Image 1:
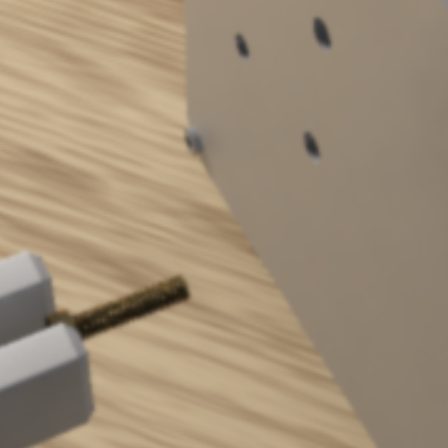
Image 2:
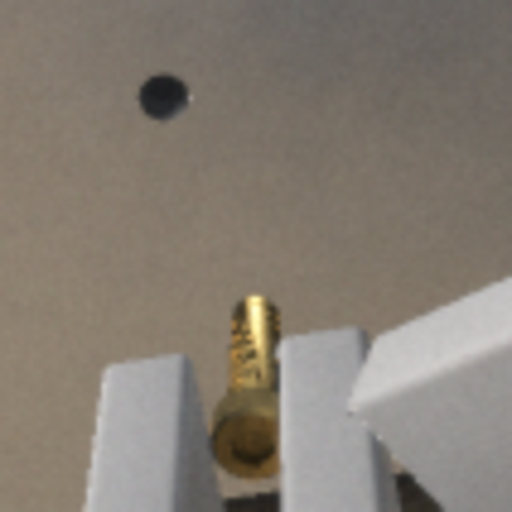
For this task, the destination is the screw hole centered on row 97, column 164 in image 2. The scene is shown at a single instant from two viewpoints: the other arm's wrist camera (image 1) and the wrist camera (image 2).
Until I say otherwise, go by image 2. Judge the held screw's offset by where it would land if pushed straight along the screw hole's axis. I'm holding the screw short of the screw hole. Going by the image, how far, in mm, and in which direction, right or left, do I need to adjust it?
11 mm, left
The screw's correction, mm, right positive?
-11 mm
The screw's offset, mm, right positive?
11 mm
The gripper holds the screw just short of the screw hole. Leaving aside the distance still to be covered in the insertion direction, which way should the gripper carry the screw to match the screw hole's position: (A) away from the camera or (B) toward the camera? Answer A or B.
B
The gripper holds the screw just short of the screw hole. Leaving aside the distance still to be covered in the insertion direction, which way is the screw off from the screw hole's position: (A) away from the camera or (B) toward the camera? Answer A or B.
A
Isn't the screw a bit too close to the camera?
No
